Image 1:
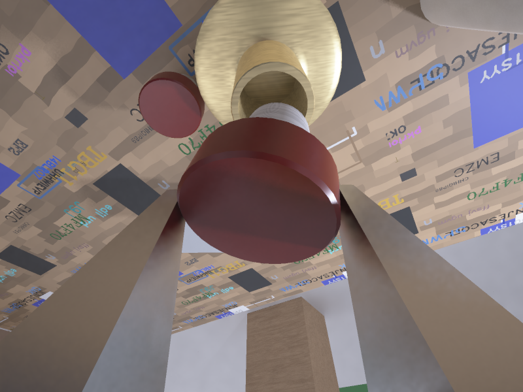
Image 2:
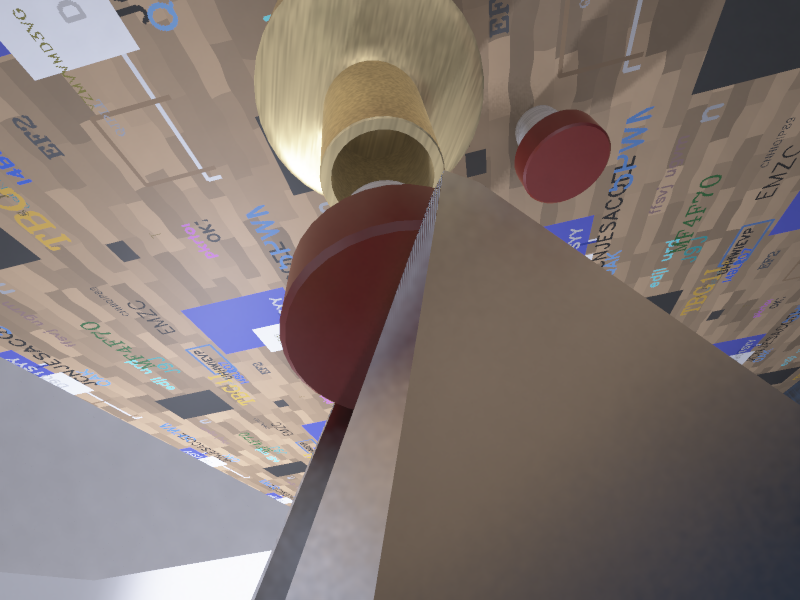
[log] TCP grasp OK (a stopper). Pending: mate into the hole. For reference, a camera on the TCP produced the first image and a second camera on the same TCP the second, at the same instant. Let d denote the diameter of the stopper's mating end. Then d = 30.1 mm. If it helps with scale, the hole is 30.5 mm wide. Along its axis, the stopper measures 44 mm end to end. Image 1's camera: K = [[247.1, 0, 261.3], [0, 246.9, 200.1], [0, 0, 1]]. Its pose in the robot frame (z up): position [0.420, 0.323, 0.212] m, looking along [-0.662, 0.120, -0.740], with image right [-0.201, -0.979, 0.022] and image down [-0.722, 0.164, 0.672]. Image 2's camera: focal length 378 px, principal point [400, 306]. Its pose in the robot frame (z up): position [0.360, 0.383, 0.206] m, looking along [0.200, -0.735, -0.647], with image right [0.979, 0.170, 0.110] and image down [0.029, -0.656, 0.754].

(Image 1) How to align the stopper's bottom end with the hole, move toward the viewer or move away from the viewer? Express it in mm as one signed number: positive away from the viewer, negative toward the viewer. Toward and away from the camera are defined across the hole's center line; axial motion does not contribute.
-1.1
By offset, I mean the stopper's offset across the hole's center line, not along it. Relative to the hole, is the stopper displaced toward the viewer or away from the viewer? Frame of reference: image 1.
Away from the viewer
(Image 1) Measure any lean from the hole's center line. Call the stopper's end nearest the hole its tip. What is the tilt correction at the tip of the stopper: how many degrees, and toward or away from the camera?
2° away from the camera
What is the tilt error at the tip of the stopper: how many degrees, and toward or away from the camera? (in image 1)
2° toward the camera
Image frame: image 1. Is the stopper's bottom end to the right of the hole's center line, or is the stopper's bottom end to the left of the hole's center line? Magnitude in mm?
Right, 0.4 mm
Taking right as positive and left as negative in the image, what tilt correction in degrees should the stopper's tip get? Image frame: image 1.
-12°
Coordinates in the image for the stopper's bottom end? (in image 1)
[277, 133]
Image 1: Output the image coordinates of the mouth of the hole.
[272, 108]
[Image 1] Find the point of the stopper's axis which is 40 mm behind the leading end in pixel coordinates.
[257, 210]
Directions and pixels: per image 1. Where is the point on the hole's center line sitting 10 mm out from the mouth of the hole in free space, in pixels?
[274, 118]
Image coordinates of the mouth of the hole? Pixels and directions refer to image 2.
[383, 181]
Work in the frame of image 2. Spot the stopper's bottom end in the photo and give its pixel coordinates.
[385, 225]
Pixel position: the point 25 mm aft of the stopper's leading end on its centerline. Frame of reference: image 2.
[396, 278]
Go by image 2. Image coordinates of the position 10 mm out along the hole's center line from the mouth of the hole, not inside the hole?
[386, 200]
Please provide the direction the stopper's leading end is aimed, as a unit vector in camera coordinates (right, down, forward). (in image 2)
[-0.12, -0.60, 0.79]
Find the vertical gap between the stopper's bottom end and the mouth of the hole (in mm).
20.9 mm
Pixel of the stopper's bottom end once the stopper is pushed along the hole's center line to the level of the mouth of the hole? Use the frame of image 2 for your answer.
[379, 182]
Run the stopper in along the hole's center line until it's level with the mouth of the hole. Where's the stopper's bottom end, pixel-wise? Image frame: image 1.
[274, 111]
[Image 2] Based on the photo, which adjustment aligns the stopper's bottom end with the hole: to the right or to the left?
Right
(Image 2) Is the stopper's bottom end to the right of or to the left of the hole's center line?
Left
